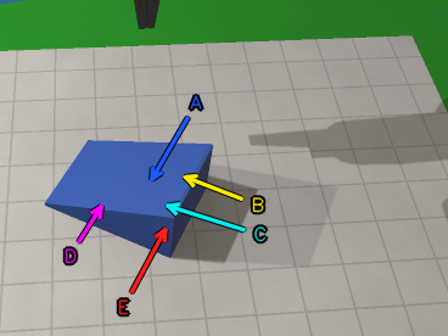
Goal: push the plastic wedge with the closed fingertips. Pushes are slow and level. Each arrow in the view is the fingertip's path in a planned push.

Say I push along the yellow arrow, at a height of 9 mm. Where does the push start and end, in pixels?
From (241, 198) to (185, 177)

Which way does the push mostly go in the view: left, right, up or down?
left

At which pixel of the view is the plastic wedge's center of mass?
(144, 190)

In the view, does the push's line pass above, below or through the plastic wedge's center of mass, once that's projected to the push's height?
Above it

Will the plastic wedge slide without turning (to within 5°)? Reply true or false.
false
